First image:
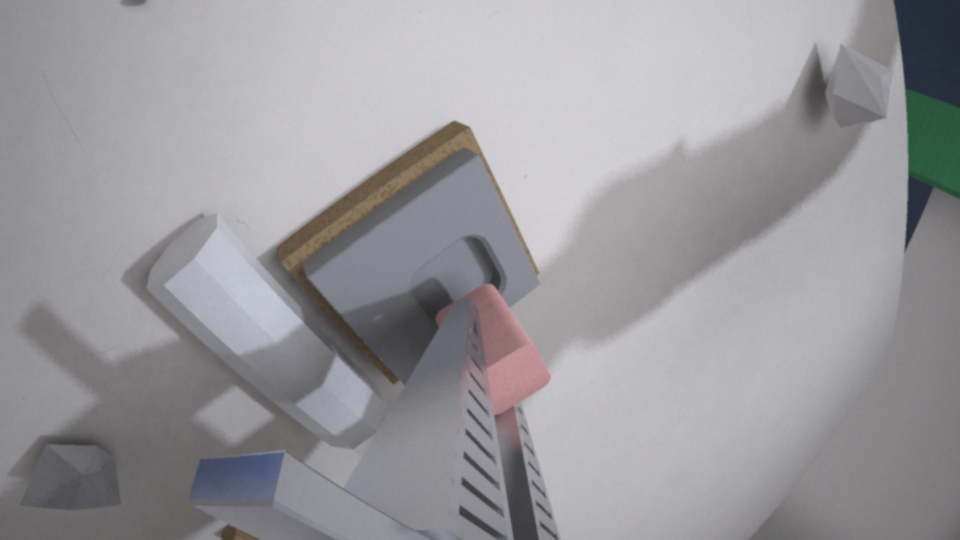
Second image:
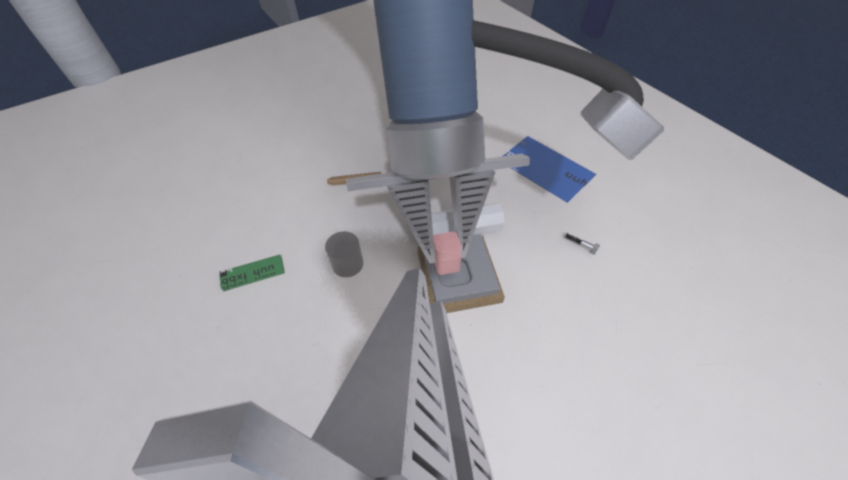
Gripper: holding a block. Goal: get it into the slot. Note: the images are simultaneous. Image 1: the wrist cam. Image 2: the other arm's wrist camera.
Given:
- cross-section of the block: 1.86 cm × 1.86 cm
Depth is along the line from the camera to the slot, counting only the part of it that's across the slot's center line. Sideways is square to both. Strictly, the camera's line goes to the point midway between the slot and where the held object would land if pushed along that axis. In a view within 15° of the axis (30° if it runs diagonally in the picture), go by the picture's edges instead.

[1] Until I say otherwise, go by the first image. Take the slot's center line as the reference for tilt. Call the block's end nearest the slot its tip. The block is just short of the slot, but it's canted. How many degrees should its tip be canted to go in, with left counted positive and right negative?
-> +9°

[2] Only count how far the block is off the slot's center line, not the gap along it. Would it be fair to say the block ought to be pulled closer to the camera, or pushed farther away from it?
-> pulled

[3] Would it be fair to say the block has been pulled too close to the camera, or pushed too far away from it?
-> pushed

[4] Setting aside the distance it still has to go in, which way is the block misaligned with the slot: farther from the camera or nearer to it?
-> Farther
